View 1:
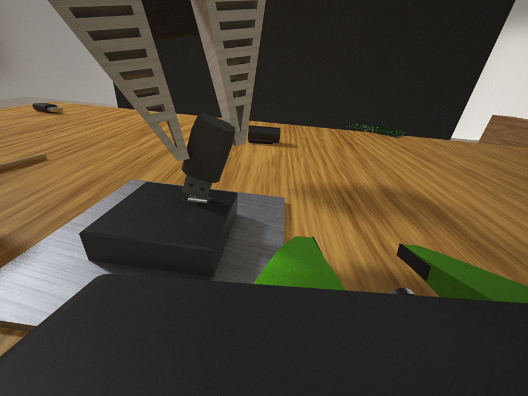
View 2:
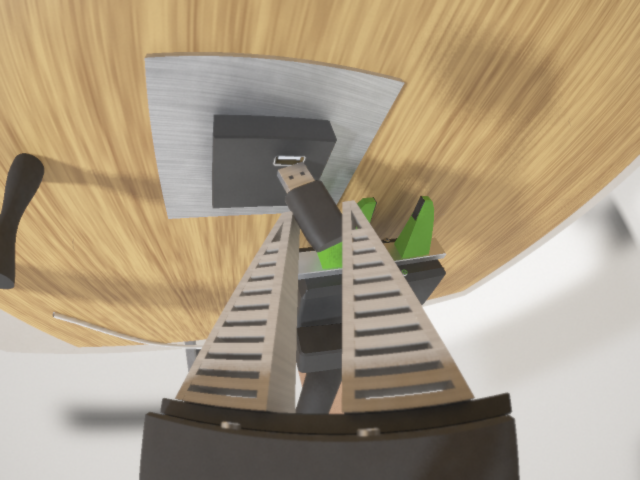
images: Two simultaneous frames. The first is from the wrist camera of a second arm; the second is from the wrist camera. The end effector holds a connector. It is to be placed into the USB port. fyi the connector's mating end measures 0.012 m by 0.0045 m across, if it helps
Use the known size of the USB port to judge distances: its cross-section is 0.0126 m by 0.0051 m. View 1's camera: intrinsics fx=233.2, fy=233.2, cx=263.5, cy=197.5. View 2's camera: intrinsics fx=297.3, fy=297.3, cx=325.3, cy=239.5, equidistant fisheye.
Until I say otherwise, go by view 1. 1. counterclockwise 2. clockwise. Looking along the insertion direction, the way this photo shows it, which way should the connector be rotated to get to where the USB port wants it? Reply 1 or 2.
2
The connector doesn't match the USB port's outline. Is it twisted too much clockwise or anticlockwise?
anticlockwise
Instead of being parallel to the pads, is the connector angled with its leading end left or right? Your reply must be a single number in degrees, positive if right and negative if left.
-24
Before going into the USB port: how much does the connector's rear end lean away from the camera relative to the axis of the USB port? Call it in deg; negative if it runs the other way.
-12
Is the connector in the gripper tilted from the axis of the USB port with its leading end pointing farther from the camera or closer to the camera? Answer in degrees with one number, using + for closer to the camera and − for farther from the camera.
-12
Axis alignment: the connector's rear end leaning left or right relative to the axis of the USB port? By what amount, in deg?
right, 15°
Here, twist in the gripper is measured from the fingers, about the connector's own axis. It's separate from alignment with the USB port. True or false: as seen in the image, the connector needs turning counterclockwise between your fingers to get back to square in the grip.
True
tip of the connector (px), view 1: (195, 193)
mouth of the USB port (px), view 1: (196, 199)
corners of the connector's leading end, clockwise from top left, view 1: (184, 186), (208, 195), (206, 200), (181, 192)
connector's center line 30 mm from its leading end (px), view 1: (211, 139)
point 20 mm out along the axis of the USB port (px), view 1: (194, 160)
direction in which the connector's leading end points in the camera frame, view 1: [-0.39, 0.74, 0.54]
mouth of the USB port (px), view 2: (289, 160)
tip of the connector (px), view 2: (289, 168)
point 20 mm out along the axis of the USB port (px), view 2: (297, 197)
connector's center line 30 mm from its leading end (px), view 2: (324, 226)
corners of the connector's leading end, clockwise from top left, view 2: (277, 169), (303, 161), (301, 167), (276, 175)
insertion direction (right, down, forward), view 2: [-0.24, -0.86, 0.44]
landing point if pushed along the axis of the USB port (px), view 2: (288, 162)
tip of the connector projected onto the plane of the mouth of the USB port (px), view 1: (195, 200)
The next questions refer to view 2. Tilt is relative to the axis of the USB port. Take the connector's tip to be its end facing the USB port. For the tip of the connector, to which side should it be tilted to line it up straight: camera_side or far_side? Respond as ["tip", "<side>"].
["tip", "far_side"]
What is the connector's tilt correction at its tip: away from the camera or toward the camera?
The tip needs 12° away from the camera.
